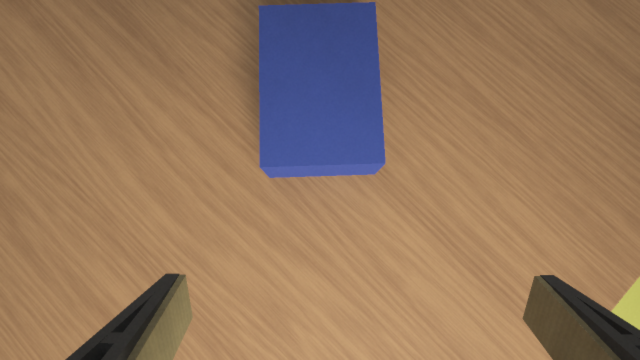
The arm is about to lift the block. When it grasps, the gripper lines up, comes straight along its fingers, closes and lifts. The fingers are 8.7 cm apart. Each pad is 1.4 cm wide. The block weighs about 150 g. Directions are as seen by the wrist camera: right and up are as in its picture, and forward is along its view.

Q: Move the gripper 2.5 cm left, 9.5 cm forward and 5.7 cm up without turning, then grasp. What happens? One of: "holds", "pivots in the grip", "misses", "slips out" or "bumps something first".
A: bumps something first

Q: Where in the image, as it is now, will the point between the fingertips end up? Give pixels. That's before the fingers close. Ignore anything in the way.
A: (291, 129)

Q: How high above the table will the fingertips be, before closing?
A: 1.5 cm
